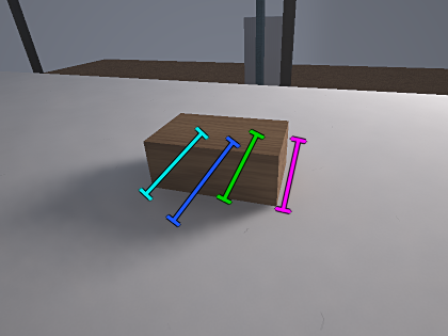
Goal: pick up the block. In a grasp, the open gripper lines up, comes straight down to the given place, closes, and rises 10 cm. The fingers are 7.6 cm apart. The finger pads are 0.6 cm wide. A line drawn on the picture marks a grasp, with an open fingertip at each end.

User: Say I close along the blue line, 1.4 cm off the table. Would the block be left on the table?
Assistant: Yes.
